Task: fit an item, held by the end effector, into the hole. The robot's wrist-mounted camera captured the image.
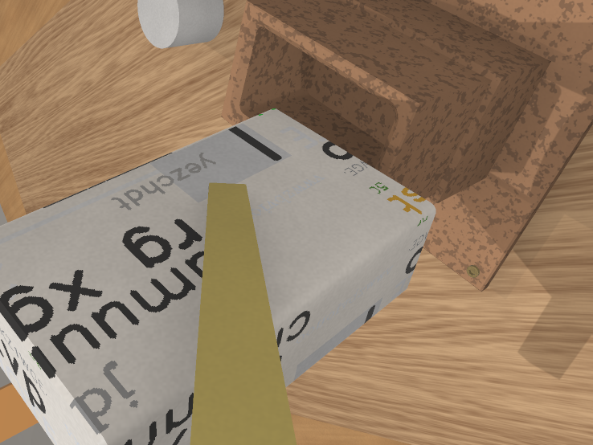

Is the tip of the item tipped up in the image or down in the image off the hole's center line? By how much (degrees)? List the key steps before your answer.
Tip at (338, 194)
50 mm back along its center line: (168, 296)
If it were straight, that would be at (165, 268)
The difference has a component of 28.8 px down in the image
At about 5.35 px/mm, that's 28.8 / 5.35 = 5.4 mm
Its tail end leans asin(5.4 / 50) = 6° that way, so its tip points up in the image
So: Up, 6°
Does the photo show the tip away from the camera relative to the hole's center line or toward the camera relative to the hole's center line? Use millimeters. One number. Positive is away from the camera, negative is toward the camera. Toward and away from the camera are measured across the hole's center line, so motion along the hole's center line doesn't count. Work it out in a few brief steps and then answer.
Tip at (338, 194), hole at (302, 111)
Gap along the axis ≈ 10.2 mm
Pushed straight in, it lands at (364, 183)
Its miss has a component of 35.3 px toward the camera
Scale that way ≈ 2.99 px/mm
Offset = 35.3 / 2.99 = 11.8 mm
So: -11.8
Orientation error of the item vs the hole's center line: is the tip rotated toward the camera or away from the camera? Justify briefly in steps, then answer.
Tip at (338, 194)
50 mm back along its center line: (168, 296)
If it were straight, that would be at (165, 268)
The difference has a component of 8.5 px away from the camera
At about 2.69 px/mm, that's 8.5 / 2.69 = 3.2 mm
Its tail end leans asin(3.2 / 50) = 4° that way, so its tip points toward the camera
So: Toward
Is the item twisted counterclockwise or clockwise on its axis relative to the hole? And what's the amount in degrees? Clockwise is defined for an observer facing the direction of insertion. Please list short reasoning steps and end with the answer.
Across its tip, its midline runs from (270, 149) to (419, 248)
Matched to the hole, that would run from (270, 145) to (418, 252)
So it's rolled about 3° counterclockwise
So: Counterclockwise, 3°
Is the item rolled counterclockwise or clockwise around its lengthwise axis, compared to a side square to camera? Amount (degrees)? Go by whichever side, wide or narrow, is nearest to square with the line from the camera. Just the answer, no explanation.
Counterclockwise, 34°
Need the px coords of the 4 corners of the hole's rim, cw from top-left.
(253, 24), (393, 112), (355, 204), (233, 110)
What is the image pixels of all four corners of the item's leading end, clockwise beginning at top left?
(275, 109), (435, 206), (405, 286), (265, 186)
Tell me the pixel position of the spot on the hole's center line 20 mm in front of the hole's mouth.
(246, 127)
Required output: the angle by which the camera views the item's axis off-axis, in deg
48°
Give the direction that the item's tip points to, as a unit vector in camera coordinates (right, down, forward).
[0.74, -0.38, 0.56]
